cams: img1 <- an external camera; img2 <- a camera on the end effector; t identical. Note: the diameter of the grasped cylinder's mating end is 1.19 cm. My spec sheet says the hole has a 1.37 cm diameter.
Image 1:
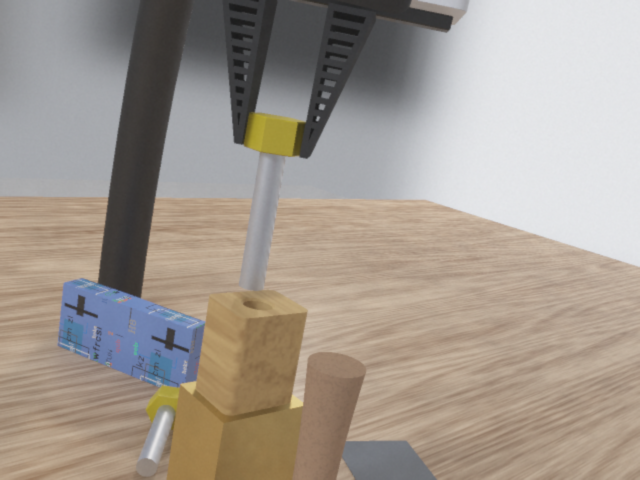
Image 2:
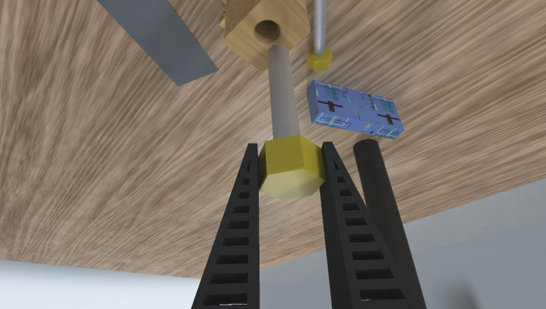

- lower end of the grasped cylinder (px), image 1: [251, 286]
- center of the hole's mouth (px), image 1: [258, 304]
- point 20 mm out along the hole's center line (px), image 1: [265, 262]
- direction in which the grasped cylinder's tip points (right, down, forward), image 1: [-0.18, 0.96, 0.23]
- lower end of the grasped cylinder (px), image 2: [278, 53]
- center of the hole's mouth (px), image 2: [267, 33]
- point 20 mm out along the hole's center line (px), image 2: [269, 58]
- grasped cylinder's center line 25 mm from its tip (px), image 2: [281, 86]
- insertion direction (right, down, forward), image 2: [-0.06, -0.83, 0.55]
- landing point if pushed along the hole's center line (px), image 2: [277, 48]
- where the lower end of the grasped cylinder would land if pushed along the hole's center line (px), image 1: [249, 295]

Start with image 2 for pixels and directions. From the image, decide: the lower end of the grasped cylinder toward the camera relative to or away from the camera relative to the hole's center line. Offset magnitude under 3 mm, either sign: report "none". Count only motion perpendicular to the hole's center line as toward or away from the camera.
away

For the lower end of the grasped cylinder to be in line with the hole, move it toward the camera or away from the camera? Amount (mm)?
toward, 10 mm

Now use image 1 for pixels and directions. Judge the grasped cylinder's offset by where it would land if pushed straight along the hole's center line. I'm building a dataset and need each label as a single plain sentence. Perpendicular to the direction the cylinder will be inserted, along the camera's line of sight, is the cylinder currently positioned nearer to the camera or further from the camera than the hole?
It is positioned further from the camera.

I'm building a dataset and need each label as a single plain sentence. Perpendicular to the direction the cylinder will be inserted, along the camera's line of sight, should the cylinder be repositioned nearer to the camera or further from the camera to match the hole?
It should be repositioned nearer to the camera.
